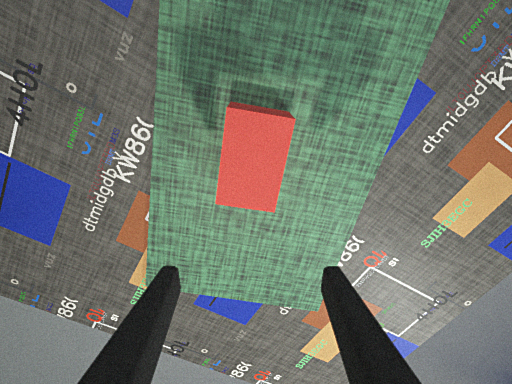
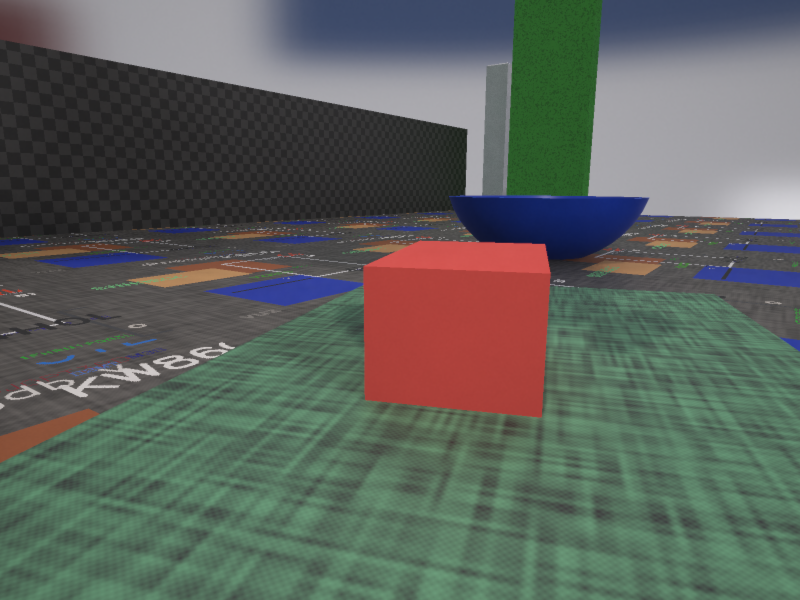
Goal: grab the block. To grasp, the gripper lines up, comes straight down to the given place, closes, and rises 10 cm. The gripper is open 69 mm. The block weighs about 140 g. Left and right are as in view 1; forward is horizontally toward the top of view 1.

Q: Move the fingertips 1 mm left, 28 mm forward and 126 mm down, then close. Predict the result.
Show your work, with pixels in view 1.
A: Open fingertips: [211, 150] and [290, 151]
Their height above the table: 11 mm
Way in: clear.
The fingers overlap it by 28 mm from their tips.
Width at the pads: 52 mm
Once gripped, the pads press on it about 10° from head-on.
Weight: about 140 g
Center of mass: [252, 156], 3 mm horizontally from the middle of where it's gripped
The pads can hold that.
Answer: It's held firmly, and lifts cleanly.

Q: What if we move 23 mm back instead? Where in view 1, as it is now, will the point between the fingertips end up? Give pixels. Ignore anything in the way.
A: [251, 312]

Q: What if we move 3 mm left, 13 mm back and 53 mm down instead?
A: [247, 238]
